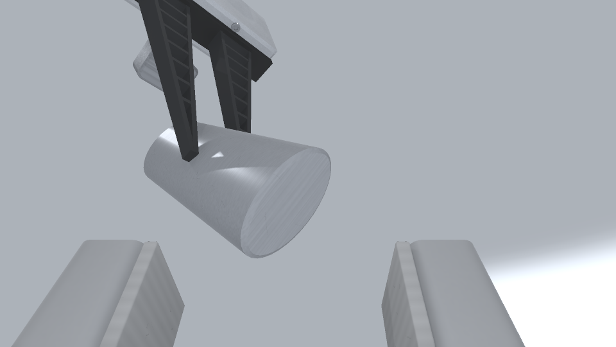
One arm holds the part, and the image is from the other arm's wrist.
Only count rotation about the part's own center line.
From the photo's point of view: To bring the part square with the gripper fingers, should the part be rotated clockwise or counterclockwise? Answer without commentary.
Counterclockwise

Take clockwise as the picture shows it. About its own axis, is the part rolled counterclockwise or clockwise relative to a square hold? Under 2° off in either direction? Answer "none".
Clockwise

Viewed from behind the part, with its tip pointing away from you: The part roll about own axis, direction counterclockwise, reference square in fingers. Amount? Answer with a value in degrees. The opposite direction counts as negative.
17
